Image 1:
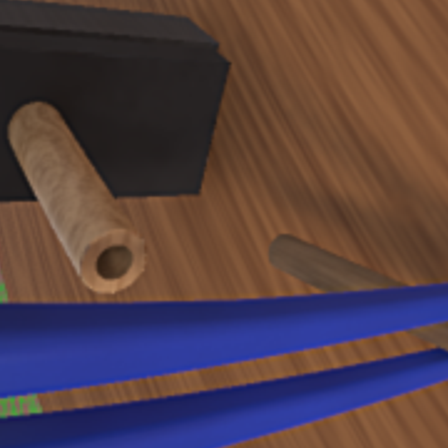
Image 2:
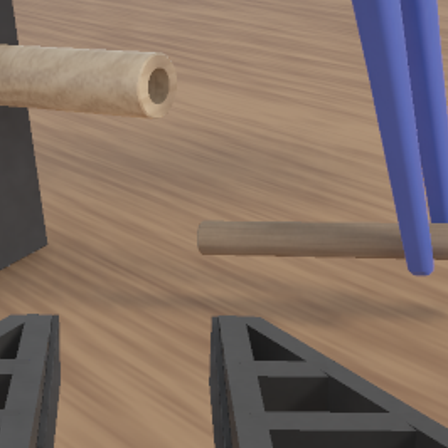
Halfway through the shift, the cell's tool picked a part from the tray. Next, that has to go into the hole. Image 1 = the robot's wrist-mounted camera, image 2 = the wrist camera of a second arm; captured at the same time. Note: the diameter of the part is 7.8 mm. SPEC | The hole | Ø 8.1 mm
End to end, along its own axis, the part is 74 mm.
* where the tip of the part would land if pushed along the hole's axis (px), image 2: (182,234)
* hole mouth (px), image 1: (114,262)
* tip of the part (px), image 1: (282,250)
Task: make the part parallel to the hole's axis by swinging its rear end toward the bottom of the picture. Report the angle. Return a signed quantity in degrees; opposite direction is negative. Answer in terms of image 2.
6
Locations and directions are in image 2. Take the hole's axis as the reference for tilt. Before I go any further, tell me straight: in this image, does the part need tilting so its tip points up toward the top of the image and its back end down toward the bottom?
Yes
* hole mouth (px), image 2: (158,86)
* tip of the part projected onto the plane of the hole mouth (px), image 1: (269,237)
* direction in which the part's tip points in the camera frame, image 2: [-0.93, -0.01, 0.37]
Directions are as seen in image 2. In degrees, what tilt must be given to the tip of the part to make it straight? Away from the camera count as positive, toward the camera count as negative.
+15°
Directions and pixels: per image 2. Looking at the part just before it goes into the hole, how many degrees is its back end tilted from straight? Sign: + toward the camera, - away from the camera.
-15°
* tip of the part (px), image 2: (201,237)
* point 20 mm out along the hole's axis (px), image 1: (156,325)
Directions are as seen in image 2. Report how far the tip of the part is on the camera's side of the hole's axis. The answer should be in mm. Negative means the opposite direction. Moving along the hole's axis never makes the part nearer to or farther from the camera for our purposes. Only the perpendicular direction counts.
-15.8
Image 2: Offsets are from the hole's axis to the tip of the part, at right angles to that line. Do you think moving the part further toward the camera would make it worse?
No
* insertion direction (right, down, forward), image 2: [-0.79, -0.12, 0.60]
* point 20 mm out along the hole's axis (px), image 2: (235,91)
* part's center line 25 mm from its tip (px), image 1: (356,285)
